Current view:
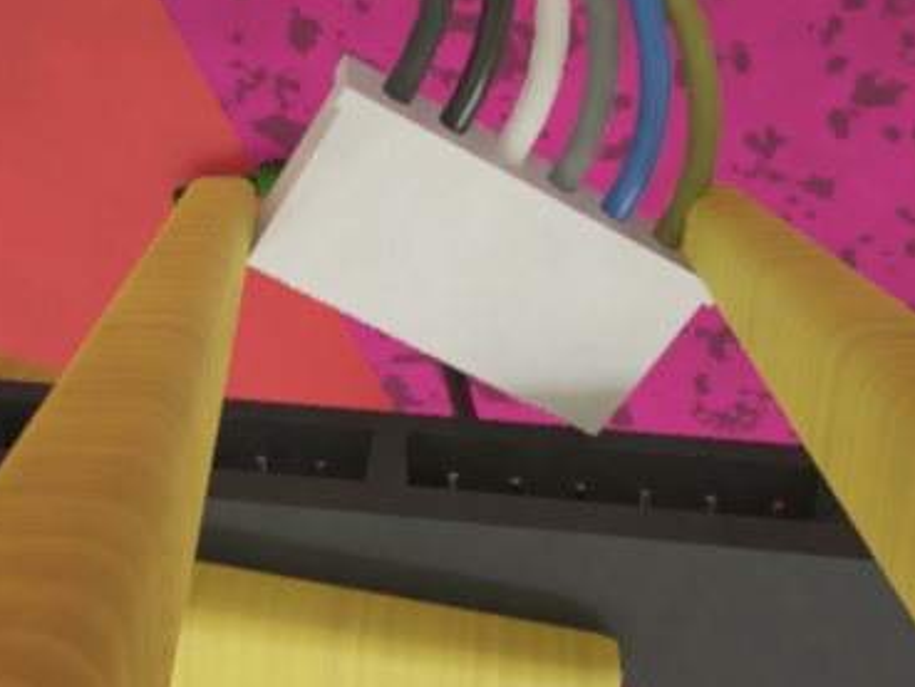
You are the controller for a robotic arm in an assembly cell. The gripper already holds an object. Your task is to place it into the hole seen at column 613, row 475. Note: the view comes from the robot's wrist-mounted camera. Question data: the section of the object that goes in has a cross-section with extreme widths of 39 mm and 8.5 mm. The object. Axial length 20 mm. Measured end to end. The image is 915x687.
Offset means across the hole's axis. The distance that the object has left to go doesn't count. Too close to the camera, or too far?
Too far.

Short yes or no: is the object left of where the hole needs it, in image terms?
Yes

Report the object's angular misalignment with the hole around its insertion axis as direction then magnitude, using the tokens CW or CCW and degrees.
CCW 9

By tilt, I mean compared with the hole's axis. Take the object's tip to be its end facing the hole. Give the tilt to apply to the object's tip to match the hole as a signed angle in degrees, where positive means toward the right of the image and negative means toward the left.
+30°
